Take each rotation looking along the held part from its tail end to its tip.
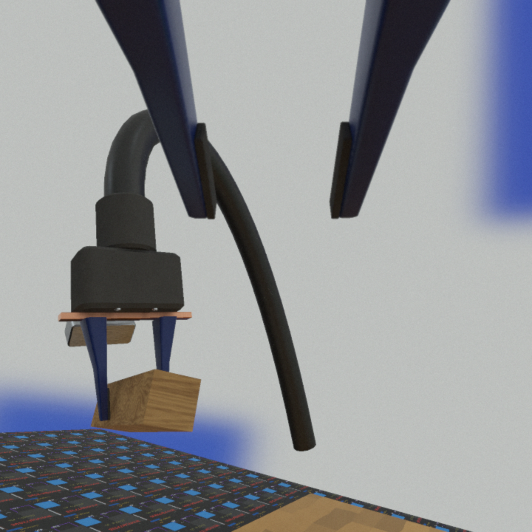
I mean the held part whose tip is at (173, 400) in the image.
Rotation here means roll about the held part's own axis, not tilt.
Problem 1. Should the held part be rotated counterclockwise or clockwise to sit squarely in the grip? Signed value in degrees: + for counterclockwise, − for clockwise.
-17
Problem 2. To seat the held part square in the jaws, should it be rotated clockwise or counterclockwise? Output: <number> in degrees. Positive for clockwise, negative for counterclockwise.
17
